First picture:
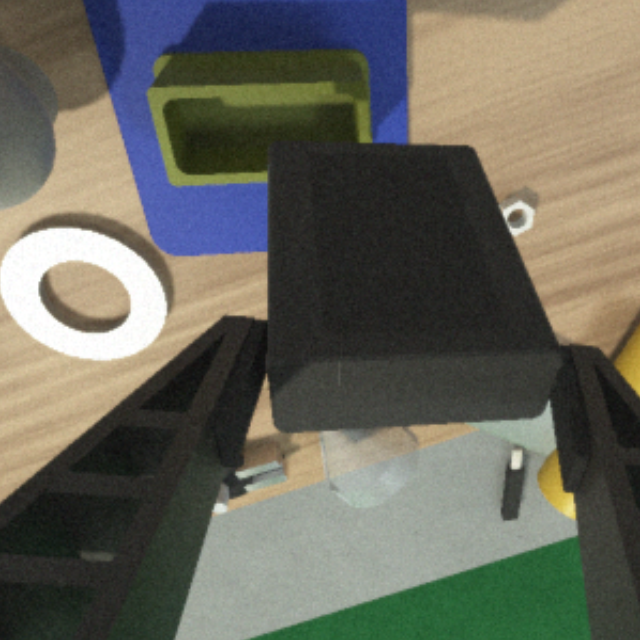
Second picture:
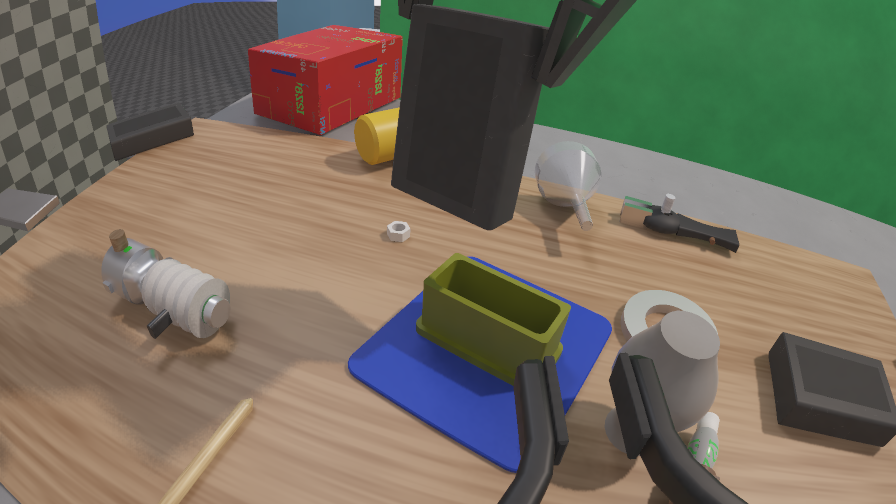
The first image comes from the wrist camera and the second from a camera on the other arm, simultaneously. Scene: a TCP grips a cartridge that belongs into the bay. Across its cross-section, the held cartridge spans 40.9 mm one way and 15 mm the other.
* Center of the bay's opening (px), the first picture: x=265, y=135
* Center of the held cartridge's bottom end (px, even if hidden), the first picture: x=374, y=177
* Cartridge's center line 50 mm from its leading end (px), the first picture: x=408, y=345
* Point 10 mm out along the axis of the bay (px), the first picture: x=264, y=149
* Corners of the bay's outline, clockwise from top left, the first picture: x=159, y=99, x=356, y=93, x=361, y=167, x=178, y=176
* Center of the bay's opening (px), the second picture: x=497, y=294
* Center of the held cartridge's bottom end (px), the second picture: x=449, y=201
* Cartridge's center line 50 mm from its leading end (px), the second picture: x=475, y=47
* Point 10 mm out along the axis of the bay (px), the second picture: x=501, y=271
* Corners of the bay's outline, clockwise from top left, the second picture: x=431, y=281, x=458, y=257, x=563, y=307, x=542, y=336
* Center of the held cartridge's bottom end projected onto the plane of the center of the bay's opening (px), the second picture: x=444, y=266
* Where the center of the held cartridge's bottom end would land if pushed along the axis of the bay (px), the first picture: x=363, y=135

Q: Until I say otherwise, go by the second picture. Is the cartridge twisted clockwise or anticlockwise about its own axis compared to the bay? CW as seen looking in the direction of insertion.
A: Clockwise

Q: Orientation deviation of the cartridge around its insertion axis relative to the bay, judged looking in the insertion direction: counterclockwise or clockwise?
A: clockwise

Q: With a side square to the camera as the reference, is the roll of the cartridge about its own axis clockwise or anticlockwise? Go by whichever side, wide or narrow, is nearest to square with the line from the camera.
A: Clockwise

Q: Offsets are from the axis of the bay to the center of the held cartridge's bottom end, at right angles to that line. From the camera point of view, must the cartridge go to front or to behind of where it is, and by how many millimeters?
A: To front, 10.8 mm

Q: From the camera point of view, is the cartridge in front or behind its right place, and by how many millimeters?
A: Behind, 10.8 mm

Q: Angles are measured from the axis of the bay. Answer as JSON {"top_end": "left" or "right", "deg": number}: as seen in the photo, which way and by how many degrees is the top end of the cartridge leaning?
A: {"top_end": "right", "deg": 3.4}

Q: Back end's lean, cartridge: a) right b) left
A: a

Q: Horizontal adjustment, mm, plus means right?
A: 19.7 mm

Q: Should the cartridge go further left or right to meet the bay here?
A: right

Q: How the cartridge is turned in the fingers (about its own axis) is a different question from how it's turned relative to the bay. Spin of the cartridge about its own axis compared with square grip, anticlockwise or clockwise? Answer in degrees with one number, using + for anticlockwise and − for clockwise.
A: -1.4

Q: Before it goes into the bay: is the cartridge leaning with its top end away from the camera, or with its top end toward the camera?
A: away

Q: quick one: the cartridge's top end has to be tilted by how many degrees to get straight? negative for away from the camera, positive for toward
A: +8.1°
